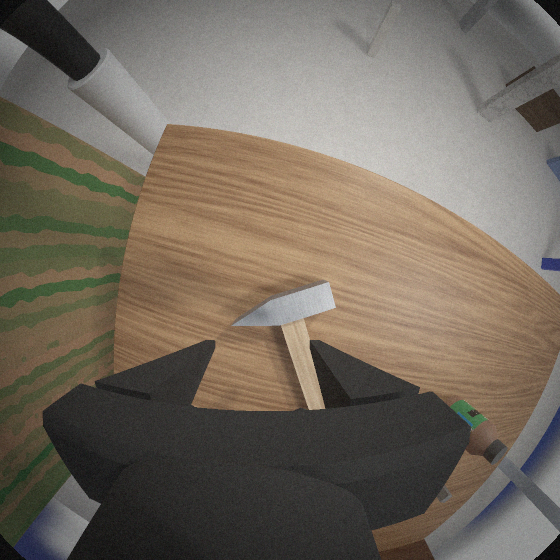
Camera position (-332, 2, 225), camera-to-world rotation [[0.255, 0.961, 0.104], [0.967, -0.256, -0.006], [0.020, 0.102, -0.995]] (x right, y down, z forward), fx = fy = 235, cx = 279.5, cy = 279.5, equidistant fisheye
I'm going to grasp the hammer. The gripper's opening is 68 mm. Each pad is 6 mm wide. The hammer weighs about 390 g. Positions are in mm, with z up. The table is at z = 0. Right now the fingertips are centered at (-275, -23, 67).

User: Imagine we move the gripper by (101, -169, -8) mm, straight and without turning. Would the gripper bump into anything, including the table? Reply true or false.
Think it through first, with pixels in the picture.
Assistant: Path of the gripper's tip: (261, 344) to (143, 447)
Height above the table: 67 mm to 59 mm
Nothing is in the way.
Answer: false
